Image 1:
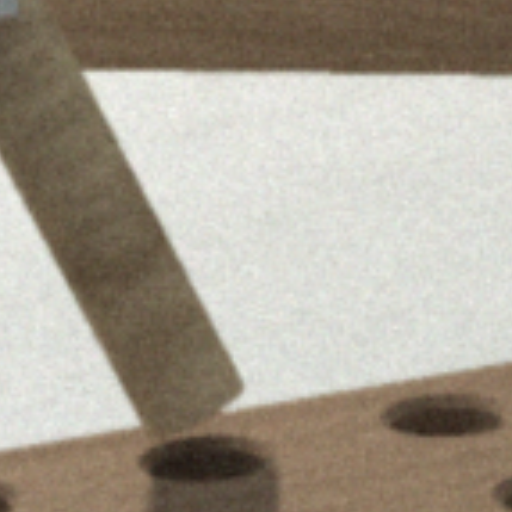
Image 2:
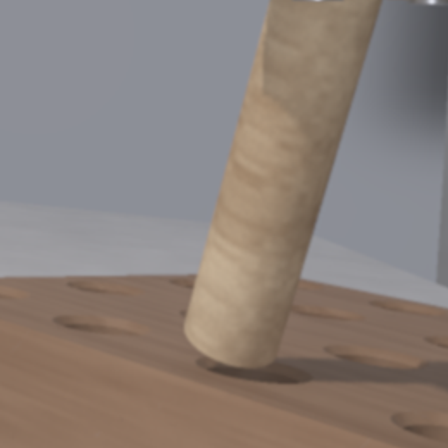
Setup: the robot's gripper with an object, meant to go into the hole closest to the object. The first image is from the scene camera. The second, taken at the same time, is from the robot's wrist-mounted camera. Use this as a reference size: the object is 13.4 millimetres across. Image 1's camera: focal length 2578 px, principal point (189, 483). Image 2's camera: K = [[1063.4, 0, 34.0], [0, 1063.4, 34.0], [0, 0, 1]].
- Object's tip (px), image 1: (196, 410)
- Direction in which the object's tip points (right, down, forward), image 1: [0.45, 0.85, 0.25]
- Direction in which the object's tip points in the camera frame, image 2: [-0.18, 0.93, 0.31]
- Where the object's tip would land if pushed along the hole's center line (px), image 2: (228, 370)
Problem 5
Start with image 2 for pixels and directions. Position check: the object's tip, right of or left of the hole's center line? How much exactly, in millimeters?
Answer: Left, 3.6 mm
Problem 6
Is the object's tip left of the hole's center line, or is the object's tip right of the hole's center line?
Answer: Left
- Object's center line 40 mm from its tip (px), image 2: (303, 78)
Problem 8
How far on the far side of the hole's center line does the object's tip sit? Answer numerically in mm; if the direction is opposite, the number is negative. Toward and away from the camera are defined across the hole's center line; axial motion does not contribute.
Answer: -3.4
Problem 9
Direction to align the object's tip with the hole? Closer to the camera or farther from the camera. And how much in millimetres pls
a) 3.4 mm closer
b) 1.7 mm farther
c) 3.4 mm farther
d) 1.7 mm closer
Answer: c
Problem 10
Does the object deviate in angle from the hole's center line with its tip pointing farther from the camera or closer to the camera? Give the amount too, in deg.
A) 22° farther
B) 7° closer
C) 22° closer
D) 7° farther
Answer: A
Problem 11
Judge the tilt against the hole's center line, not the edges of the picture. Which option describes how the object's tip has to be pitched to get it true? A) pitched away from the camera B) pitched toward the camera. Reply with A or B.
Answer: B
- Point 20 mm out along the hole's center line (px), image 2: (264, 229)
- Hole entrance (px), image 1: (206, 458)
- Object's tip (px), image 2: (230, 338)
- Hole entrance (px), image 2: (253, 369)
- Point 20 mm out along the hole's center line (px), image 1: (196, 297)
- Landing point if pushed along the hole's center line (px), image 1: (198, 445)
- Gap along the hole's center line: 4.5 mm
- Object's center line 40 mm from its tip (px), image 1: (41, 116)
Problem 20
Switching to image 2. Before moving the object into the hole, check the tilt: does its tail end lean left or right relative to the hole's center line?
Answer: Right
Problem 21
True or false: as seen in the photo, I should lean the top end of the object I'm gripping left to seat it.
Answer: True
